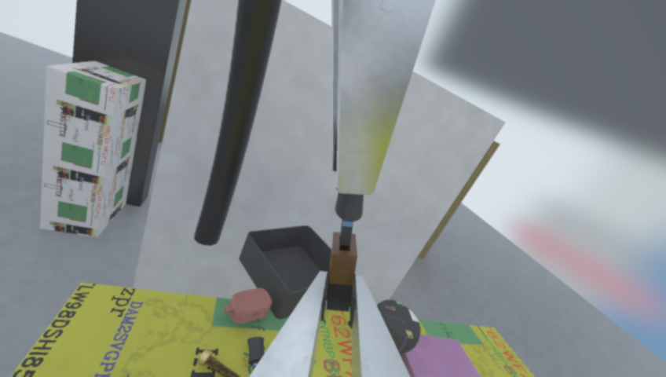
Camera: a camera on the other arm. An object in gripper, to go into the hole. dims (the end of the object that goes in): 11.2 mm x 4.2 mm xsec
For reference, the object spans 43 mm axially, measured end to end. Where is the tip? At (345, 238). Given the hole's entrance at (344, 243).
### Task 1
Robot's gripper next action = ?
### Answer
It's lined up and straight, so guide it straight in.

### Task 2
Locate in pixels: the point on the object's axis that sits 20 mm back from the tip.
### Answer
(350, 197)

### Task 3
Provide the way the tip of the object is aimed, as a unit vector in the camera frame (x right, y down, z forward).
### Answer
[-0.09, 0.92, 0.38]

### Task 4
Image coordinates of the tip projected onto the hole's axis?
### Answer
(345, 238)

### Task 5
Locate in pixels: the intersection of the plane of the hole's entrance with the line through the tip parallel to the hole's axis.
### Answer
(344, 243)
